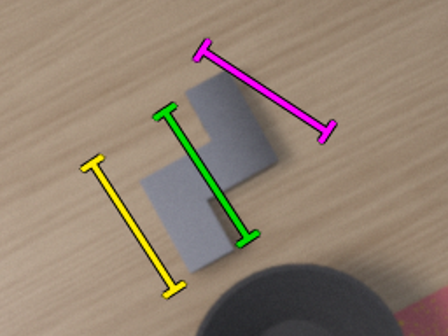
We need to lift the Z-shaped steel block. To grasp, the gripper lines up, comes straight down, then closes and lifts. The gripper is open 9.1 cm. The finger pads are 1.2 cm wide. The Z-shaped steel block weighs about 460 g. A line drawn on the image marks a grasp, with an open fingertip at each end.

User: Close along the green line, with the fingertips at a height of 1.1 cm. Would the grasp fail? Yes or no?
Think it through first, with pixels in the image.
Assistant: Open fingertips: [164, 111] and [248, 238]
Way in: clear.
The fingers overlap it by 0.3 cm from their tips.
Width at the pads: 2.9 cm
Once gripped, the pads press on it head-on.
Weight: about 460 g
Center of mass: [209, 172], 0.3 cm horizontally from the middle of where it's gripped
The pads can hold that.
Answer: No
